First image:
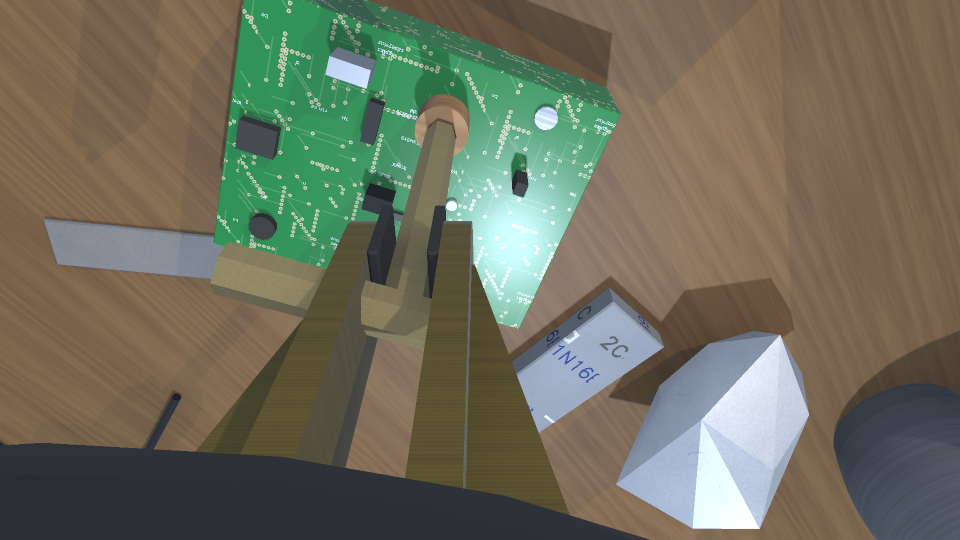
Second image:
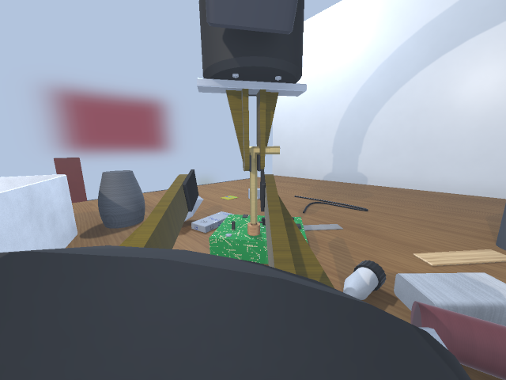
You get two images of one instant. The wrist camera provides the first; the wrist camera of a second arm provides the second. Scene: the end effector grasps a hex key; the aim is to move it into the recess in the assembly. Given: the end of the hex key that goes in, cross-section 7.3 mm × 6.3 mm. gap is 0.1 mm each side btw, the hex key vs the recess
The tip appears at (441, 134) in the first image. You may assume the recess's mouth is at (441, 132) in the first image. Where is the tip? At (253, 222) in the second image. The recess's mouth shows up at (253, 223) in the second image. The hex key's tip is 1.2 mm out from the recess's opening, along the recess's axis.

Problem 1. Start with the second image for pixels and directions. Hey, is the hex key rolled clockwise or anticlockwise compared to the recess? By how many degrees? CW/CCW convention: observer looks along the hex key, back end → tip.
0°

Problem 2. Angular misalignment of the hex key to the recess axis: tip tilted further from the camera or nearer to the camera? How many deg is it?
1° nearer
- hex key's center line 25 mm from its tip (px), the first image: (431, 179)
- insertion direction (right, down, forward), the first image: [0.00, -0.54, 0.84]
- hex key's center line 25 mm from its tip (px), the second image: (253, 198)
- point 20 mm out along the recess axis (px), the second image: (253, 204)
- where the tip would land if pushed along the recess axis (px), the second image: (253, 223)
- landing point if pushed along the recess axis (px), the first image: (441, 132)
